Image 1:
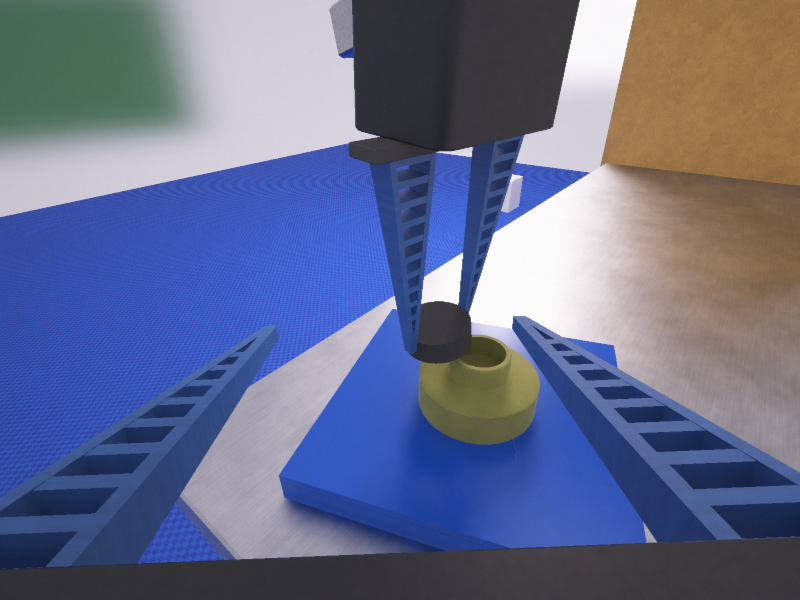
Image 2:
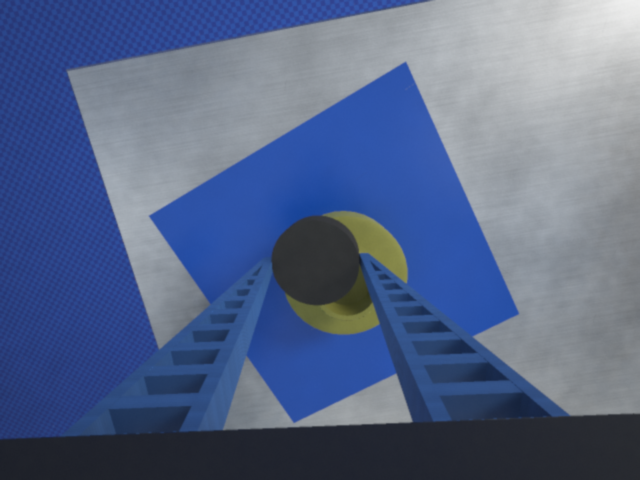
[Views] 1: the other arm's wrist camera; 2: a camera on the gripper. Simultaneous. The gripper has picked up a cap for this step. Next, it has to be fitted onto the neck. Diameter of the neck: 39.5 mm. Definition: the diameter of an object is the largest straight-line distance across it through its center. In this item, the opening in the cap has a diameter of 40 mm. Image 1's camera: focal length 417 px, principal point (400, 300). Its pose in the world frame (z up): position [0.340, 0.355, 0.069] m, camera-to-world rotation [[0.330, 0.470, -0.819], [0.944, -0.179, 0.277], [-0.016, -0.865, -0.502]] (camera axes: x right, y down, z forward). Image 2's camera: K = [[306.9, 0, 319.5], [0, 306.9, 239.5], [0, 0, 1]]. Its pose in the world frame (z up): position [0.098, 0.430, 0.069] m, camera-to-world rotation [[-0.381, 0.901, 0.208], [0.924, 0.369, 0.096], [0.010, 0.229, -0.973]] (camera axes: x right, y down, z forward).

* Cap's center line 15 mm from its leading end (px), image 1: (436, 322)
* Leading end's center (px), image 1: (437, 340)
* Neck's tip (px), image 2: (348, 289)
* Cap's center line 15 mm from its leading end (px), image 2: (314, 264)
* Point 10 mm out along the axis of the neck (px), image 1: (481, 338)

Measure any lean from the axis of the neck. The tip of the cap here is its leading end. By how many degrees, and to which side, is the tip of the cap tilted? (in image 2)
8° to the right
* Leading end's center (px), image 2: (318, 255)
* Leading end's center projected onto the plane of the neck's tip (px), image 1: (437, 347)

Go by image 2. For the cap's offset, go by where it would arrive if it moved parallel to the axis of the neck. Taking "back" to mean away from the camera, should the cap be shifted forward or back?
back
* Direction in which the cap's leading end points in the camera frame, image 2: [0.13, -0.23, 0.96]
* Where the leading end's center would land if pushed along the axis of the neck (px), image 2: (318, 252)
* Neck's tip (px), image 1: (480, 351)

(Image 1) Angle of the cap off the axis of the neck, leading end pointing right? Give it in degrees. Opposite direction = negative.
+5

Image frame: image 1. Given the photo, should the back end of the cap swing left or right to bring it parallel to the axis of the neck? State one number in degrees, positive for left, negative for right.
-5
